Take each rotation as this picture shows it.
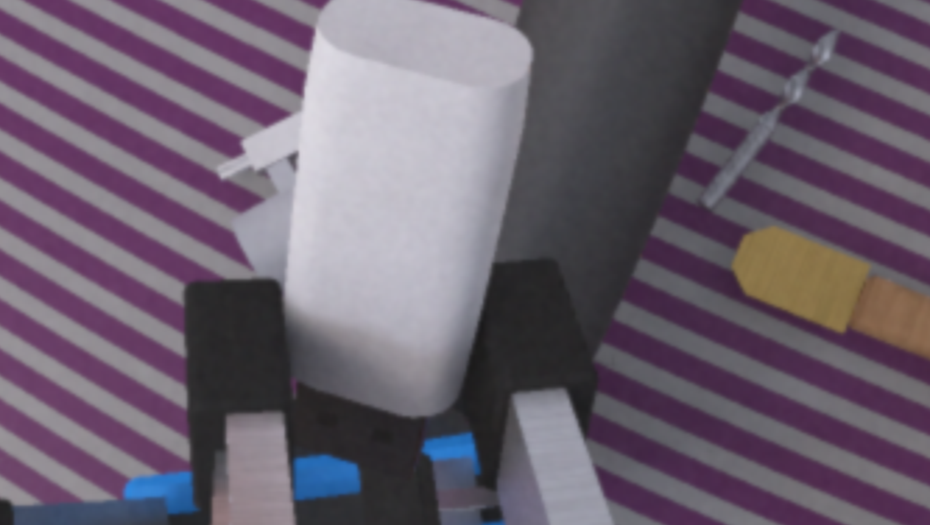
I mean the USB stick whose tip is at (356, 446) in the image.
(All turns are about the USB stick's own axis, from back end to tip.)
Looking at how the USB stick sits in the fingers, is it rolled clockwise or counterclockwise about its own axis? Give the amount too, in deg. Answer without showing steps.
Clockwise, 25°
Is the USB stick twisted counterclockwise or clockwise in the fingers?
Clockwise
